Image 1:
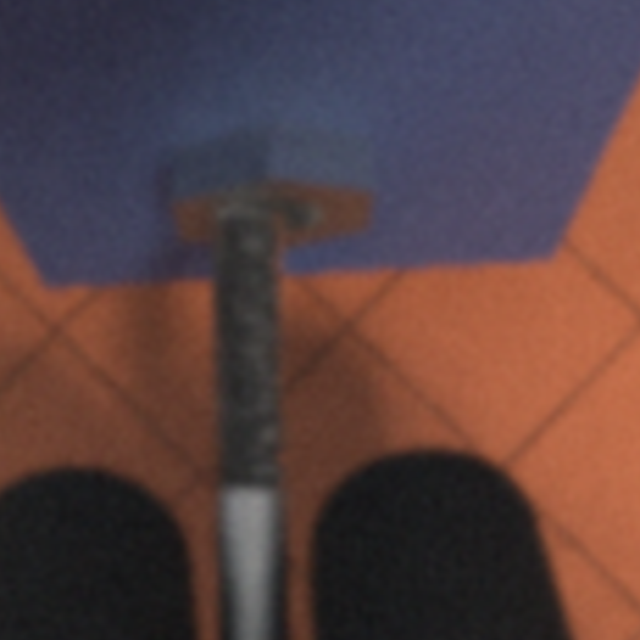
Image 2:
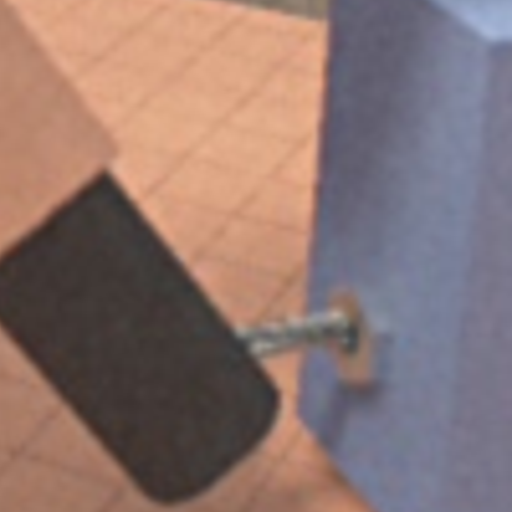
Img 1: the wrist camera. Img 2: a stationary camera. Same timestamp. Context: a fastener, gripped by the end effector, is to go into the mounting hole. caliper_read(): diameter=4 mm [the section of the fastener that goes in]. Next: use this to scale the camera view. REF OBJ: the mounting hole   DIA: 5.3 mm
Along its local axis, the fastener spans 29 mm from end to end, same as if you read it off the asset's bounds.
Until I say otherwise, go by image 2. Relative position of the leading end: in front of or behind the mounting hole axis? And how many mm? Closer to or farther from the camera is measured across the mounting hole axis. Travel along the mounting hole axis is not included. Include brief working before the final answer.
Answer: Image 2: leading end at (339,326), mounting hole at (347,335)
Image 1: leading end at (245,220), mounting hole at (273,217)
Let g be the gap along the axis, d the offset away from image 2's camera, and s the offset downward in image 2
s ≈ -1.1 mm
In image 2 it looks 0.6 mm out along the axis: 0.9 g + 0.44 d = 0.6
In image 1 it looks -1.5 mm across the axis (right is positive): -0.83 d + 0.56 s = -1.5
Solving: g = 0.1 mm, d = 1.1 mm
Final answer: Behind, 1.1 mm
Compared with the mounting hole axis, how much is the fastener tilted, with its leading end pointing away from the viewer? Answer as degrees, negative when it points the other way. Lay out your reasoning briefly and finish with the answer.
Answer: If it were straight, the fastener would be seen about 64° from end-on
It's seen about 65° from end-on
Its back end leans 65 - 64 = 1° away from the viewer, so its leading end points toward the viewer
Final answer: -1
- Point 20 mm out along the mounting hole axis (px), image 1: (287,591)
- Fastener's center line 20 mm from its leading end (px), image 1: (253,596)
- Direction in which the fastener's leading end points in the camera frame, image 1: [-0.02, -1.00, 0.07]
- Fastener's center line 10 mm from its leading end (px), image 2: (259,339)
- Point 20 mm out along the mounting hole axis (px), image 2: (184,363)
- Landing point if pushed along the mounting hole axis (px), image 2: (341,326)
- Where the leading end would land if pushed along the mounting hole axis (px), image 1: (245,216)
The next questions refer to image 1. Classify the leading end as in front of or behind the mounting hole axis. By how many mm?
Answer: In front, 0.3 mm
